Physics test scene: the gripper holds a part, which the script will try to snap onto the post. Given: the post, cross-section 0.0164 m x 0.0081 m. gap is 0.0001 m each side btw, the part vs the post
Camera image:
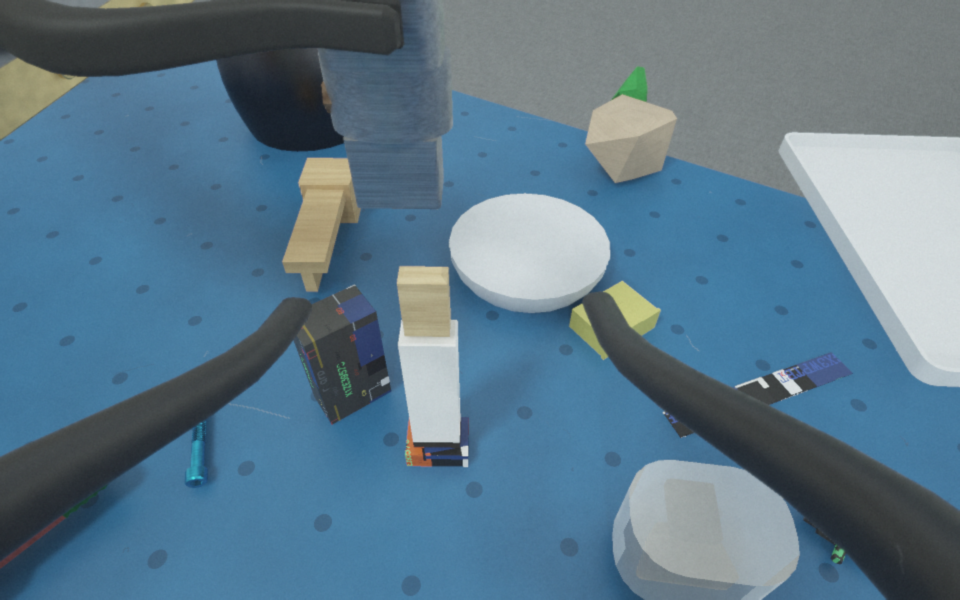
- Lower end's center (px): (401, 192)
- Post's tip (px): (422, 271)
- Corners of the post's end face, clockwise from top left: (404, 266), (441, 266), (441, 275), (403, 275)
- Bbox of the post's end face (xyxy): [403, 266, 441, 275]
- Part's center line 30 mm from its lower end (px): (390, 98)
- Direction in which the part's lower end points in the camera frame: [-0.01, 0.66, 0.75]
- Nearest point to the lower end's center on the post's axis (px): (416, 201)
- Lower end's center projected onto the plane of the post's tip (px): (409, 261)
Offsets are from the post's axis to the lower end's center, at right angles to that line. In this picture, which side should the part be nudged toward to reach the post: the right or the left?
It should be nudged toward the right.
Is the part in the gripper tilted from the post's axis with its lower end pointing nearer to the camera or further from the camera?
Further
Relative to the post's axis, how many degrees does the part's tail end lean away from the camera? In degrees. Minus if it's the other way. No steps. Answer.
-2
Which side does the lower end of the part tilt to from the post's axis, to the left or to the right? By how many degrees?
0 degrees
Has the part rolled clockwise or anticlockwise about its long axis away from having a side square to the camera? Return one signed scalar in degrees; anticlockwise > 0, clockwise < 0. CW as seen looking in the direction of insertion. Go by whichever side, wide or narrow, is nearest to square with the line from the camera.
-10
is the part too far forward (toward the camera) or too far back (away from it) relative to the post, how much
too far back, 5.4 mm
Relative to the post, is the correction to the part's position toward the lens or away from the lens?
Toward the lens
